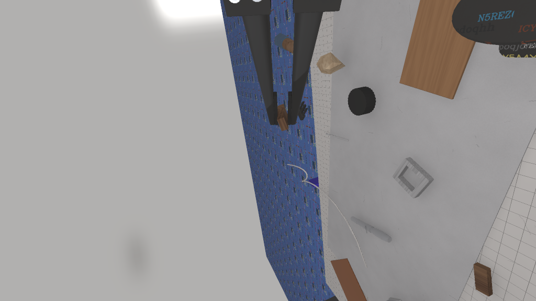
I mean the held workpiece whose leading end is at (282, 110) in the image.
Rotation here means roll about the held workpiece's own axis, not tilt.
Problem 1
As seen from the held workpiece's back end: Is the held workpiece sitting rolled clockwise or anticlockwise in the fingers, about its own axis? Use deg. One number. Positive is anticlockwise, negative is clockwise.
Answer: +19
